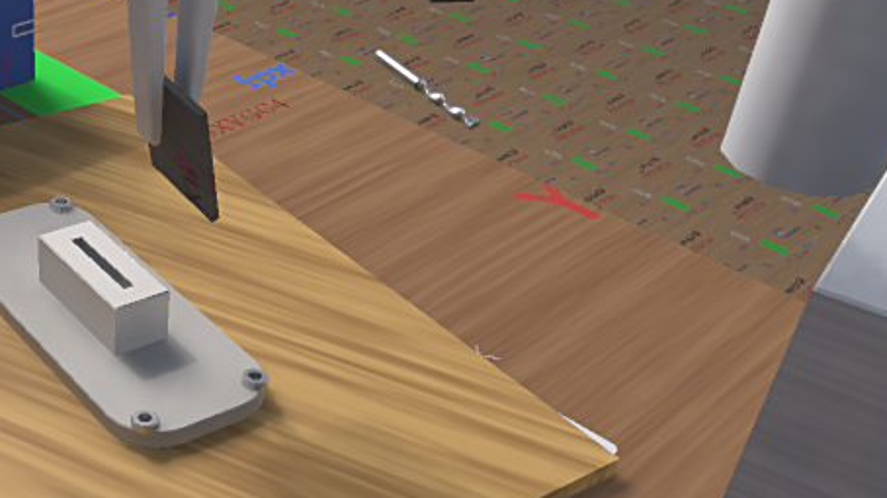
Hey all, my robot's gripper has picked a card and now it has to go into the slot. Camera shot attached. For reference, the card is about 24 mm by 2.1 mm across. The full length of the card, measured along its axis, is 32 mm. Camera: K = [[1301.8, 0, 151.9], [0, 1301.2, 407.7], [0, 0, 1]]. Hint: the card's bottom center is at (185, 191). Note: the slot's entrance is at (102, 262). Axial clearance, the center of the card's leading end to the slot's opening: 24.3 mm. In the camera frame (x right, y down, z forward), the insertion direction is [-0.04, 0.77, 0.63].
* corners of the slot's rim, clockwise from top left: (71, 239), (81, 236), (134, 285), (124, 288)
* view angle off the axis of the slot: 57°
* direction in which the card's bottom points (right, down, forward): [0.12, 0.56, 0.82]
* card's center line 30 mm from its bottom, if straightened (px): (192, 68)
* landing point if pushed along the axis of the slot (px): (179, 280)
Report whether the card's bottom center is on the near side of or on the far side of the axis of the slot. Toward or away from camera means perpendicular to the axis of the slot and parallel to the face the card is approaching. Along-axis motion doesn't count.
near side
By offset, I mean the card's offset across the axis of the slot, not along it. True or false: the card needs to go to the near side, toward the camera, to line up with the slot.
False
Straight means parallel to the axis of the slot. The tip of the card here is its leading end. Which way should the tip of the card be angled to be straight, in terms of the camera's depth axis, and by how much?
Toward the camera, 16°
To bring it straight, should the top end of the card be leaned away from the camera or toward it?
Lean it 16 degrees away from the camera.
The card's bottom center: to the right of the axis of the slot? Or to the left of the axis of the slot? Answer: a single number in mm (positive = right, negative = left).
19
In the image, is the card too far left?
No
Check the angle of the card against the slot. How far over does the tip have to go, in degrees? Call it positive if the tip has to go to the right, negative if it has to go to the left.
-9°
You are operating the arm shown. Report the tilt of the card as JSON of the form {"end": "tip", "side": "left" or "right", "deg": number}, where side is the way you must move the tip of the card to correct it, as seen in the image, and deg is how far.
{"end": "tip", "side": "left", "deg": 9}
